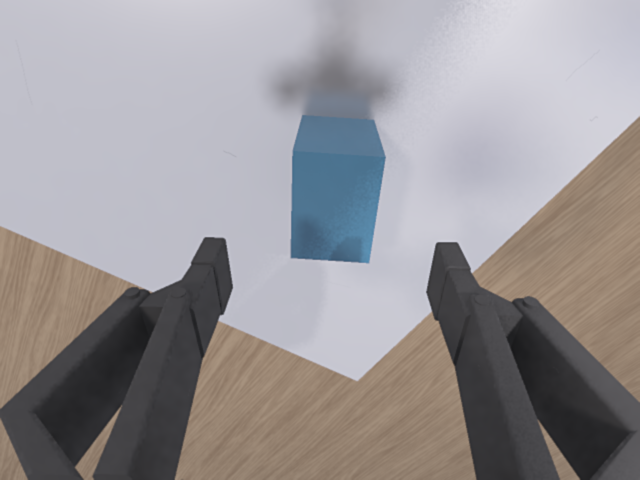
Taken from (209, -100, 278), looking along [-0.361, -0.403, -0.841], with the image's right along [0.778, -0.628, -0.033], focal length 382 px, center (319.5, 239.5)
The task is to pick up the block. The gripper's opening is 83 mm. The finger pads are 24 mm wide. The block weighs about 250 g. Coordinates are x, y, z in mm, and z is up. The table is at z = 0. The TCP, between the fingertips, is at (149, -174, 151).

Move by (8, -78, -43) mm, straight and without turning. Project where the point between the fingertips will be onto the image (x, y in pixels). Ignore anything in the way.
(423, 299)

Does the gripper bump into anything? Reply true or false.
false

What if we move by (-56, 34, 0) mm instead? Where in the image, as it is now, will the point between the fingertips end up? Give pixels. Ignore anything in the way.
(178, 279)

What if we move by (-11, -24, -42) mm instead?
(341, 258)

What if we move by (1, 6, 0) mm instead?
(322, 255)

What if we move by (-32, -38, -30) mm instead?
(327, 305)
